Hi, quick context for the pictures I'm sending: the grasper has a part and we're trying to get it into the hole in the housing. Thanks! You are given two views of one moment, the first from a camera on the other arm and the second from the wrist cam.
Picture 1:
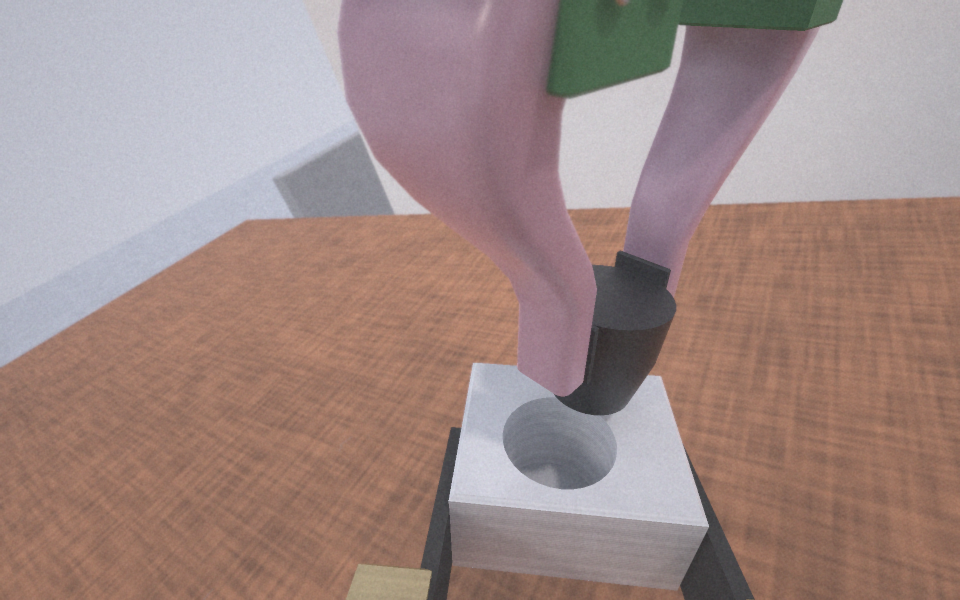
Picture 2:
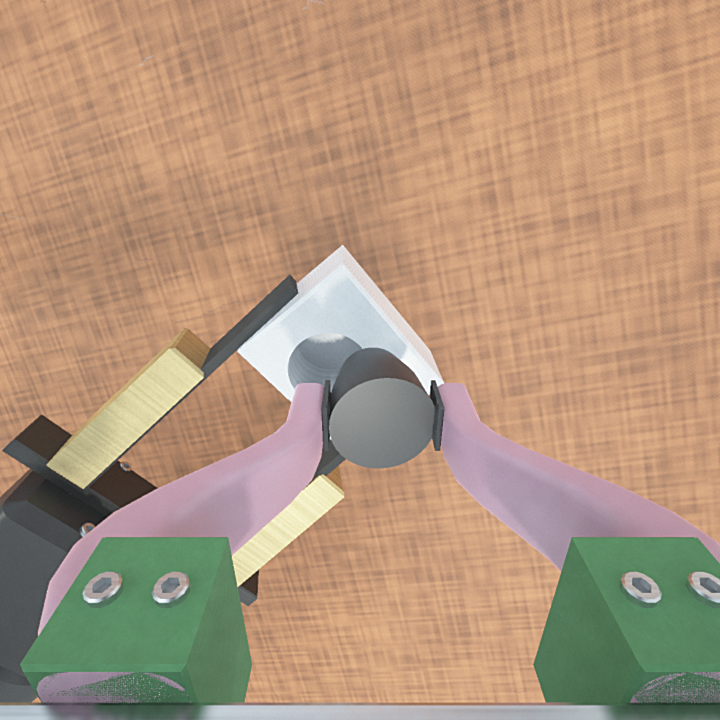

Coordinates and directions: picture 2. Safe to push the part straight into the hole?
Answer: Not yet. Tilt the part's tail end 3.3 degrees left, pivoting on its leading end. Move the part 12.8 mm left and 1.2 mm away from the camera. Then guide it straight in.
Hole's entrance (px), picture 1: x=559, y=438
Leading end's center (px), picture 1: x=589, y=386
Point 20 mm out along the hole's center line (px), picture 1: x=568, y=374
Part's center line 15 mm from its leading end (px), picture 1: x=600, y=335
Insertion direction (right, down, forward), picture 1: [0.00, 0.83, 0.56]
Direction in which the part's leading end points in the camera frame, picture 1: [-0.04, 0.85, 0.52]
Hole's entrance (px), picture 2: x=329, y=371
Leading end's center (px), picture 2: x=371, y=376
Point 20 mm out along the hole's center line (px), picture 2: x=327, y=405
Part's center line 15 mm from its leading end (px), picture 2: x=377, y=402
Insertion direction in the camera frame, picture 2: [-0.04, -0.44, 0.90]
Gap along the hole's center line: 6.7 mm
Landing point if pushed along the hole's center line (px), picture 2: x=369, y=366
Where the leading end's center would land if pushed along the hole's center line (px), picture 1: x=585, y=405

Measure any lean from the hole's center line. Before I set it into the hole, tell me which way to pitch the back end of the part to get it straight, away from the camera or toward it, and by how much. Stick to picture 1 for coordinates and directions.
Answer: Toward the camera by 2.9°

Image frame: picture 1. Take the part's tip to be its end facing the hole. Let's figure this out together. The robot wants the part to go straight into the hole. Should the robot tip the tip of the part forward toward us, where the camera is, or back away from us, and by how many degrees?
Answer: Back away from us, 2.9 degrees.

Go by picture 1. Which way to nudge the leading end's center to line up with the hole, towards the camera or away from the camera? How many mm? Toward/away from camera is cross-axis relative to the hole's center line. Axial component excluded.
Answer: 12.0 mm towards

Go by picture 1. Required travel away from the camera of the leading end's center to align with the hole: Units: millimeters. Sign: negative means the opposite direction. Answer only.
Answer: -12.0
